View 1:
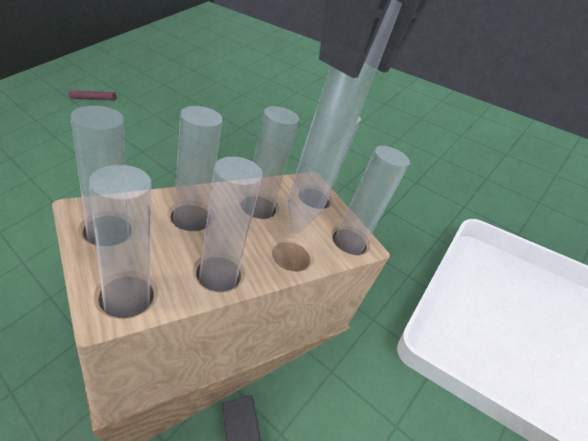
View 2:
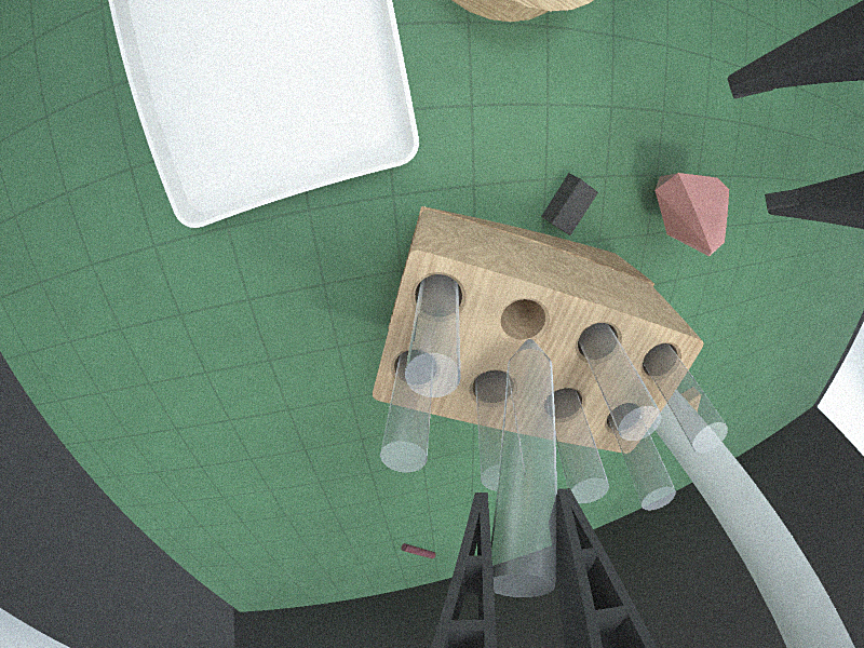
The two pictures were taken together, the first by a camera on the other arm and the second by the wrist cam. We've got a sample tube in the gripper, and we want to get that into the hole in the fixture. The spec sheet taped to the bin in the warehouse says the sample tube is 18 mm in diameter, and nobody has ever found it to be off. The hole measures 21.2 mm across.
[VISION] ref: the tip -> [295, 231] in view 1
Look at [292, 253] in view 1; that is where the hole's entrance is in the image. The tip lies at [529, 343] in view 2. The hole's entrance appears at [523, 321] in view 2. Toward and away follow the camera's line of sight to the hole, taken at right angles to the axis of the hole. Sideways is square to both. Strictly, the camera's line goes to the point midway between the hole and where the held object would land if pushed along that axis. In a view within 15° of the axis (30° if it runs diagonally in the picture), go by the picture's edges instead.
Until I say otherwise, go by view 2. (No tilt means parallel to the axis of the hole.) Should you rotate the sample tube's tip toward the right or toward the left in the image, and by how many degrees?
Toward the left, 9°
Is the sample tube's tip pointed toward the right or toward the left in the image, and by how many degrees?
Toward the right, 9°
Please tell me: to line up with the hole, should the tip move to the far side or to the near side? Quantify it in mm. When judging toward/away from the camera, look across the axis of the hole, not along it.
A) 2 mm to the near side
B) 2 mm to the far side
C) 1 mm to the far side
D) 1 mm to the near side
A
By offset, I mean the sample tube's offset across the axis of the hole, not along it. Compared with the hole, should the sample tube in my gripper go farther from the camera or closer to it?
It should go closer to the camera.
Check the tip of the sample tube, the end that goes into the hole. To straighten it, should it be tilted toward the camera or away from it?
Away from it
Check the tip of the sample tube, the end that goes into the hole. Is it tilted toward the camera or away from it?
Toward the camera
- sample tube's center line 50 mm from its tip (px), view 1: [328, 138]
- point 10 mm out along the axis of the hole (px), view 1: [296, 240]
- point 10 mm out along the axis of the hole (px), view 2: [527, 332]
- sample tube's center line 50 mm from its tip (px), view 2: [529, 430]
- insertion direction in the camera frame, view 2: [0.05, -0.49, 0.87]
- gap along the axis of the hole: 15 mm
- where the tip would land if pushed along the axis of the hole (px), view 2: [524, 325]
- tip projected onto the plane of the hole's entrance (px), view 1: [288, 251]
